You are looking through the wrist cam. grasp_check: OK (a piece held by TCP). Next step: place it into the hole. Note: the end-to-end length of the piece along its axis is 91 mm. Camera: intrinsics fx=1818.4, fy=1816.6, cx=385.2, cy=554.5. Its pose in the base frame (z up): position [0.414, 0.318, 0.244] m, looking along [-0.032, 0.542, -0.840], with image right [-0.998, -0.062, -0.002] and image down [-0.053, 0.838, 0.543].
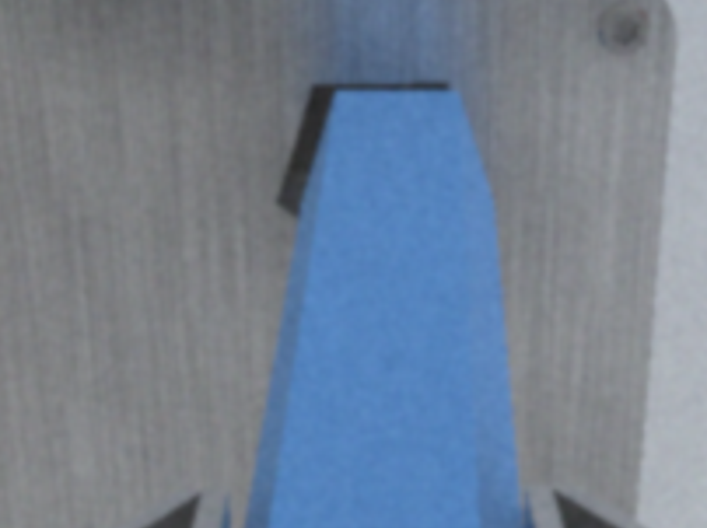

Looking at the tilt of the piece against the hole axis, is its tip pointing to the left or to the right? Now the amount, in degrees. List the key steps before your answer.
Tip at (397, 172)
50 mm back along its center line: (388, 374)
If it were straight, that would be at (400, 397)
The difference has a component of 12.0 px to the left
At about 12.33 px/mm, that's 12.0 / 12.33 = 1.0 mm
Its rear end leans asin(1.0 / 50) = 1° that way, so its tip points to the right
Answer: Right, 1°
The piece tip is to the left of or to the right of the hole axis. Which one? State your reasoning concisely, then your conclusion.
Tip at (397, 172), hole at (380, 171)
Gap along the axis ≈ 0.6 mm
Pushed straight in, it lands at (397, 170)
Its miss has a component of 17.1 px to the right
Scale that way ≈ 9.54 px/mm
Offset = 17.1 / 9.54 = 1.8 mm
Answer: Right
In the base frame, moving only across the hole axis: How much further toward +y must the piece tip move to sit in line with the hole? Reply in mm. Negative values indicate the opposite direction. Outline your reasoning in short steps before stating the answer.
Move to the right ≈ -1.8 mm, along [-1.00, -0.06, 0.00]
Move further from the camera ≈ 0.2 mm, along [-0.06, 1.00, 0.00]
y: -1.8 × -0.06 + 0.2 × 1.0 = 0.3 mm
Answer: 0.3
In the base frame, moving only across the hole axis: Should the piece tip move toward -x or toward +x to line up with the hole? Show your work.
Move to the right ≈ -1.8 mm, along [-1.00, -0.06, 0.00]
Move further from the camera ≈ 0.2 mm, along [-0.06, 1.00, 0.00]
x: -1.8 × -1.0 + 0.2 × -0.06 = 1.8 mm
Answer: +x
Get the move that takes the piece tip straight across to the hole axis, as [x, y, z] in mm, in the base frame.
[1.8, 0.3, 0.0]
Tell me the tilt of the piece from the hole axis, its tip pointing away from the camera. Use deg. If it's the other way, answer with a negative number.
2
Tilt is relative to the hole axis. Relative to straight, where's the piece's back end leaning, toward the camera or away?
It's leaning toward the camera.
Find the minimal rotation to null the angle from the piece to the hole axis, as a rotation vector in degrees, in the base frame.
[-2, -1, 0]
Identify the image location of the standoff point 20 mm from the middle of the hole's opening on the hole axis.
(379, 248)
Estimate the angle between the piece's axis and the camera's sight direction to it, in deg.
19°
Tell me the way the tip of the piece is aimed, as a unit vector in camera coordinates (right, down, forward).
[0.02, -0.51, 0.86]
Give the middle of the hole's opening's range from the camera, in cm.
19.5 cm
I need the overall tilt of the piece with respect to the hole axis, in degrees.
3°
